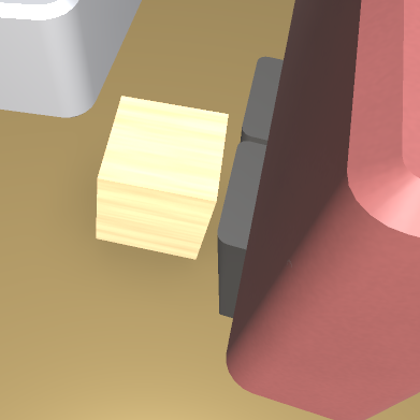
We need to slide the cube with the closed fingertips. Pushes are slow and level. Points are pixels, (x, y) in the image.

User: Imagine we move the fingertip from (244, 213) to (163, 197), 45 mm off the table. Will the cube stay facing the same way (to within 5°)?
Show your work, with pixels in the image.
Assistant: In the image, it goes mostly left.
The center of mass is at (159, 179). Projected to the push's height, it's at (162, 161).
The push's line passes below the center of mass.
Pushing left, below the center of mass, turns it clockwise.
Answer: No
